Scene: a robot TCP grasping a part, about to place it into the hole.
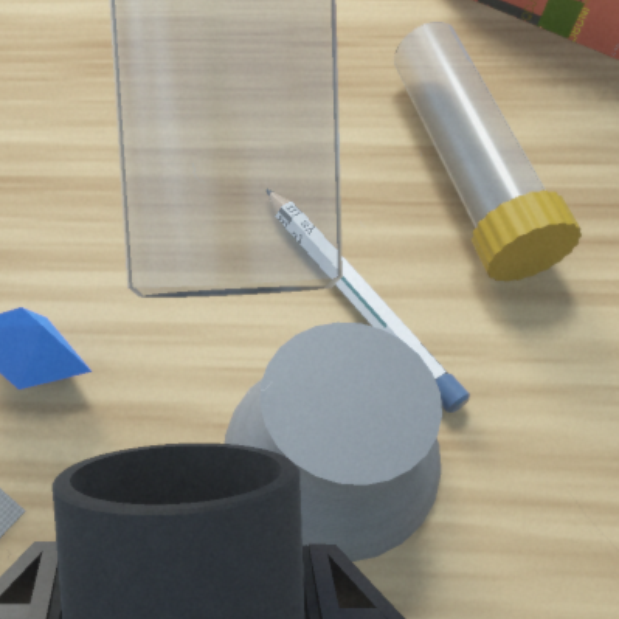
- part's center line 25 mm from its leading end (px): (222, 25)
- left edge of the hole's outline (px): (71, 476)
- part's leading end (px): (234, 291)

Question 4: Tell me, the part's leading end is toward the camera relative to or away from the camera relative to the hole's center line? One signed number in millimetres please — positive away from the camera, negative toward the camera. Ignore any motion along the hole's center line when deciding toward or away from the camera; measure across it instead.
-10.2

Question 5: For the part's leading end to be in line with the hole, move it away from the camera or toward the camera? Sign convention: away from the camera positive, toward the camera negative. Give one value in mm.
10.2
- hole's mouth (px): (175, 471)
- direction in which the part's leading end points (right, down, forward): [0.05, 0.99, 0.13]
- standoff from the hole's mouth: 20.8 mm
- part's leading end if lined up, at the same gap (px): (166, 291)
